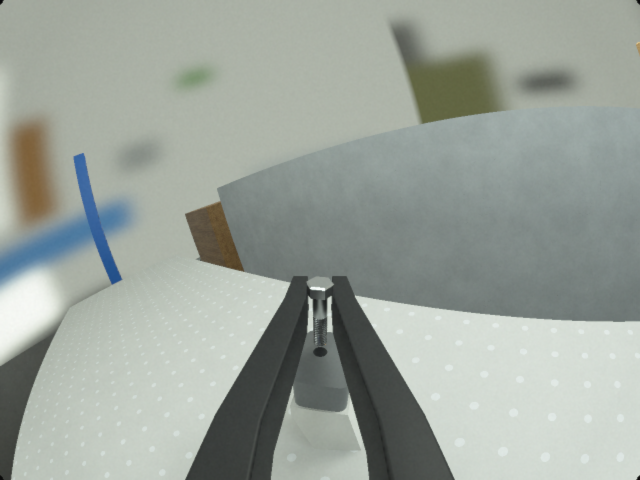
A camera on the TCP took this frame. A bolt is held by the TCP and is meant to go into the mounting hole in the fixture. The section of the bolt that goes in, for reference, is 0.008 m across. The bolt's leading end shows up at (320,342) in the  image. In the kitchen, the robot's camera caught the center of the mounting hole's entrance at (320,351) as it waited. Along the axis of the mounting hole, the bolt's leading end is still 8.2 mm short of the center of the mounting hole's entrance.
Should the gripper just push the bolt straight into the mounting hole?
Yes. It's lined up and straight, so slide it straight in.
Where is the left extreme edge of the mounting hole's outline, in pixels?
(313,351)
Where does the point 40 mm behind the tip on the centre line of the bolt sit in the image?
(319,282)
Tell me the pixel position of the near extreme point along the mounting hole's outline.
(320,356)
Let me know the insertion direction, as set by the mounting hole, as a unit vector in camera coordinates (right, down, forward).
[0.00, 0.94, 0.33]
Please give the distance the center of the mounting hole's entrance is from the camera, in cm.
15.2 cm
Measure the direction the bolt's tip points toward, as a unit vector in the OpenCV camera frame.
[0.00, 0.94, 0.33]
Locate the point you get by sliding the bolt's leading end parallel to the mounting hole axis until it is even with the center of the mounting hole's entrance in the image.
(320,352)
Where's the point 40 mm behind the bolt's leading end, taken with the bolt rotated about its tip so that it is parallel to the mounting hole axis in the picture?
(320,282)
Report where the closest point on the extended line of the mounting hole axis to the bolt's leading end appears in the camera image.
(320,342)
